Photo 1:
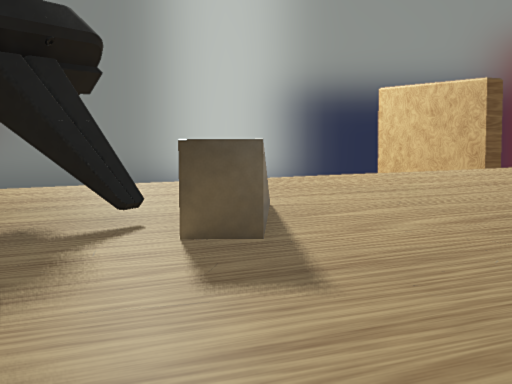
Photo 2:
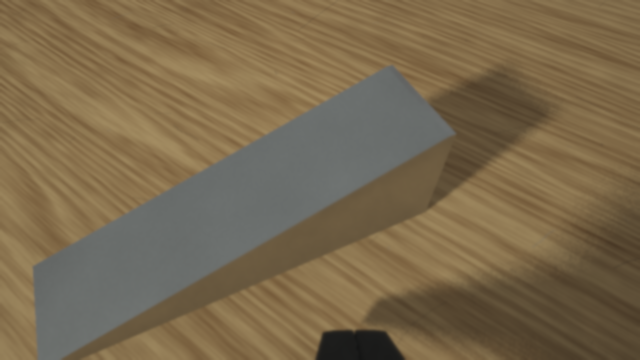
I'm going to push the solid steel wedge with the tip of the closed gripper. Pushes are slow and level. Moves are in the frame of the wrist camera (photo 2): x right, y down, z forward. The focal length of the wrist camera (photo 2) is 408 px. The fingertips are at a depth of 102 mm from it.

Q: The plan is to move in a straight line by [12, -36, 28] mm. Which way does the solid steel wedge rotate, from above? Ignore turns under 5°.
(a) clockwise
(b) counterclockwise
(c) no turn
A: b
